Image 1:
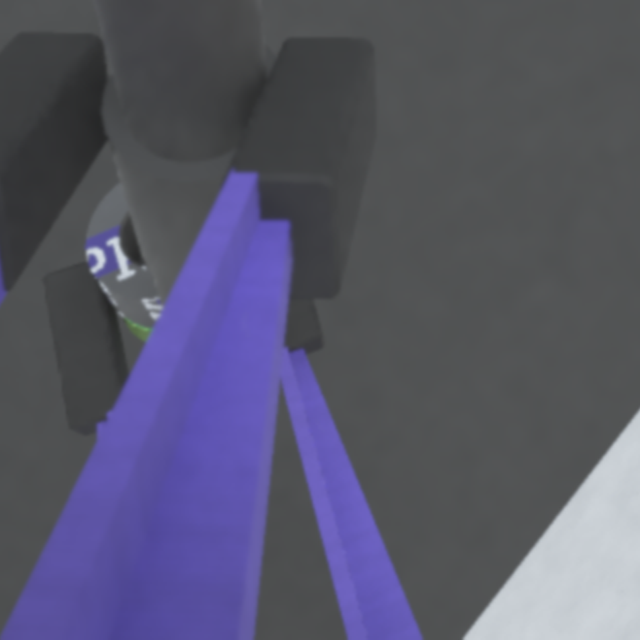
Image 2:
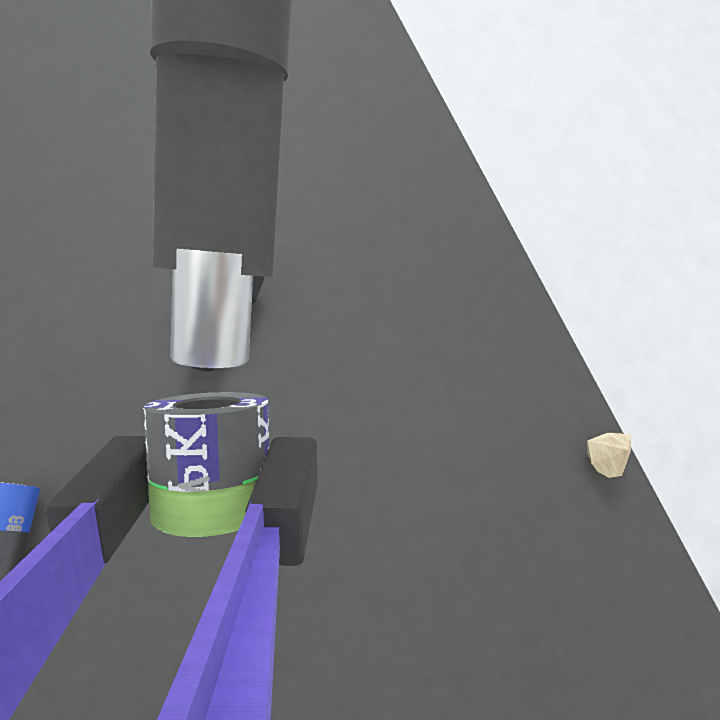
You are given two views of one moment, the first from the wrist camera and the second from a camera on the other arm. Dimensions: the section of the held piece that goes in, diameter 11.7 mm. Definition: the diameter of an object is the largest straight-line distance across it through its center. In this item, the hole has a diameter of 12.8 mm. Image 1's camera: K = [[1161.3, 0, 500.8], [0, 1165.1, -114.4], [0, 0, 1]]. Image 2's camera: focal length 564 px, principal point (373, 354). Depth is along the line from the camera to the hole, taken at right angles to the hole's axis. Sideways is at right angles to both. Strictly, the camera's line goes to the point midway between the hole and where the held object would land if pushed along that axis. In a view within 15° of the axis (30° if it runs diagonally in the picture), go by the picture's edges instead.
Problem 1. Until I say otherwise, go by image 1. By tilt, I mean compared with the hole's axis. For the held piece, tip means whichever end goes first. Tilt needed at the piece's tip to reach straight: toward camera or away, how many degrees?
Toward, 4°
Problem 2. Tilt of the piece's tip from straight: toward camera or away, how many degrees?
Away, 4°
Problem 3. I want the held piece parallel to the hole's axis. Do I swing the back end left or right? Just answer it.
left
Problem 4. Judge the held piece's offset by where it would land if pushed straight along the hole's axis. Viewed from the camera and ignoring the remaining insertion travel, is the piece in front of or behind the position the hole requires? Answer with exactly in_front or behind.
in_front
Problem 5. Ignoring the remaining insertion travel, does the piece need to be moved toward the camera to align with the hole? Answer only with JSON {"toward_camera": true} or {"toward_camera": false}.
{"toward_camera": false}
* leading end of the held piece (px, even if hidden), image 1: (235, 339)
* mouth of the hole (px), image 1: (158, 229)
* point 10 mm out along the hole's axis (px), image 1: (145, 204)
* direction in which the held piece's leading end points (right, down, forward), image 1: [-0.12, 0.63, 0.76]
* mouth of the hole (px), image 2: (207, 402)
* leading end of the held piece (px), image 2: (210, 360)
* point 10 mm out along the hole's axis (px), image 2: (205, 354)
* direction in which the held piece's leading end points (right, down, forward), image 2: [-0.08, 0.98, 0.17]
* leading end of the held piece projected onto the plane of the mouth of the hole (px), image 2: (213, 436)
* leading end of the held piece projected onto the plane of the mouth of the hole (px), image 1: (247, 366)
